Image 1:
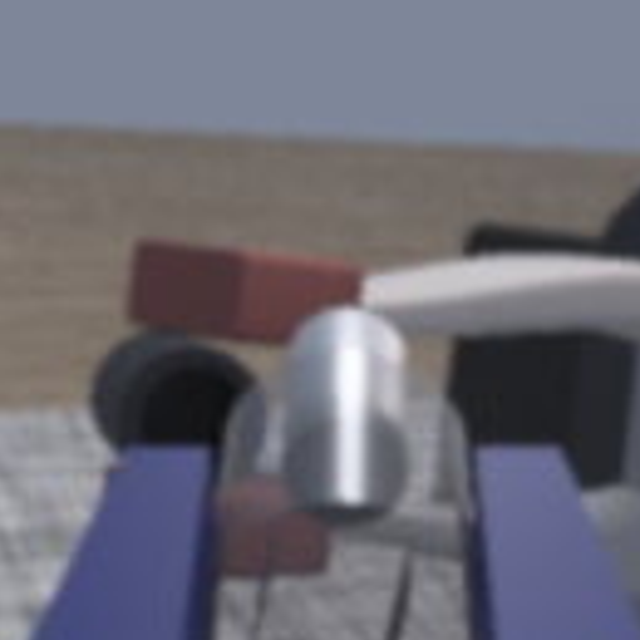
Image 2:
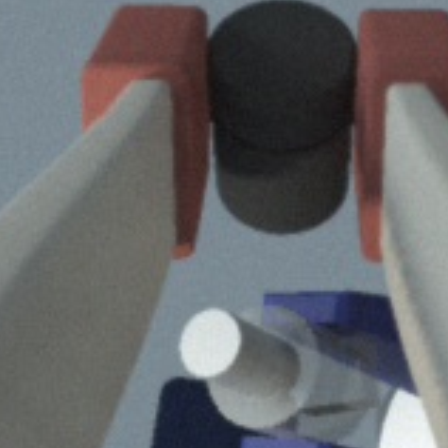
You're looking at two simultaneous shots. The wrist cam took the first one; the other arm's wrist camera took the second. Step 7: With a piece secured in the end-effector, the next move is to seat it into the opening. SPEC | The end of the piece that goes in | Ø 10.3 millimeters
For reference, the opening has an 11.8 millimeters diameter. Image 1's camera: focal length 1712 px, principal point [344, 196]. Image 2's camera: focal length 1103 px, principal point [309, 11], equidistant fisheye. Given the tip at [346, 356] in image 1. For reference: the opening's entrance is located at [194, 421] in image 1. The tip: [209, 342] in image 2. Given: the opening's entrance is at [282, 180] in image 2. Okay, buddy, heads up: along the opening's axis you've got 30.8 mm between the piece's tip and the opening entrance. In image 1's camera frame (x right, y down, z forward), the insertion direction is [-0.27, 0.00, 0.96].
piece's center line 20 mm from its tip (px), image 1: [344, 485]
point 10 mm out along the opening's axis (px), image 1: [213, 434]
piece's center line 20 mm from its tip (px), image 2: [275, 371]
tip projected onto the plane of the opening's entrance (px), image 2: [194, 225]
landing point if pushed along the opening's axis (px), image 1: [269, 331]
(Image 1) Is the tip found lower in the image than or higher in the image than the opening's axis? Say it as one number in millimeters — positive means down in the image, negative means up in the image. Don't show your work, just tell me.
-9.4
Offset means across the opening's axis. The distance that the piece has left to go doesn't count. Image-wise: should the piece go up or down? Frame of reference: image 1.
Down
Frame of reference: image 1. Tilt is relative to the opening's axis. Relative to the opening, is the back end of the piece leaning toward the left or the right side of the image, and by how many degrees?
Toward the left side, 14.7 degrees
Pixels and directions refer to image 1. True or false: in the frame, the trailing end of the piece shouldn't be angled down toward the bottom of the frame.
True
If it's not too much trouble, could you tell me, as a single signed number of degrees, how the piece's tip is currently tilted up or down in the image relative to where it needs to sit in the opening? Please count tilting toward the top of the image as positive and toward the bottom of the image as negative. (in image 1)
+25.5°
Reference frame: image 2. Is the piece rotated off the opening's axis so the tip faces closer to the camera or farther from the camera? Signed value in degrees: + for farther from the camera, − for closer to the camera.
-9.9
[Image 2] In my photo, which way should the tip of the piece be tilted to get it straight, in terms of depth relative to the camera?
Away from the camera
